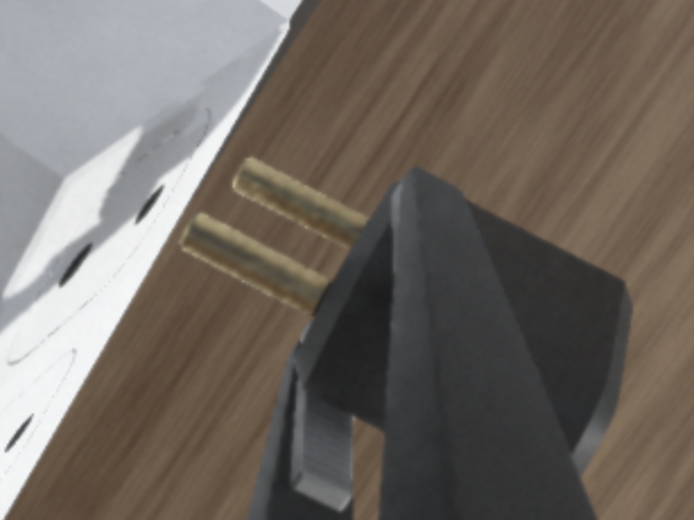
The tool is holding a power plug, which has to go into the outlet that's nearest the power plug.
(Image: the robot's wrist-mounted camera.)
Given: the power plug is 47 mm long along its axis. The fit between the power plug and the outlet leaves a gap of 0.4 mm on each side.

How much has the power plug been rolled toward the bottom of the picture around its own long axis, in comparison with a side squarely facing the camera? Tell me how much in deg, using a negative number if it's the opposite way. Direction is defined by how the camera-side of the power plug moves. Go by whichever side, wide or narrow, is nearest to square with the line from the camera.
+25

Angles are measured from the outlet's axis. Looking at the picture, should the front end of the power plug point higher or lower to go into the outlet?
higher

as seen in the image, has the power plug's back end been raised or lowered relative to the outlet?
it's been raised.

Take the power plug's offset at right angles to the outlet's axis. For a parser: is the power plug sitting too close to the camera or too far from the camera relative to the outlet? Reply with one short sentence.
It is too close to the camera.

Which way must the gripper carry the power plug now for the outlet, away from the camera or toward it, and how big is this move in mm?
Away from the camera, 6.2 mm.

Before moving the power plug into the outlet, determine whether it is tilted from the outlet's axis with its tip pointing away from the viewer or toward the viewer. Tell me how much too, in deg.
Toward, 1 degree
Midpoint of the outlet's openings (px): (114, 233)
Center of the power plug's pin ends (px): (214, 198)
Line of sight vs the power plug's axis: 83 degrees
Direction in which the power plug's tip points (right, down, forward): [-0.89, -0.45, 0.07]
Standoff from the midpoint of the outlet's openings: 8.0 mm
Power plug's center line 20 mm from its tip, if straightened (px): (363, 302)
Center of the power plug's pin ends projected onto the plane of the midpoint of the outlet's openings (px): (156, 158)
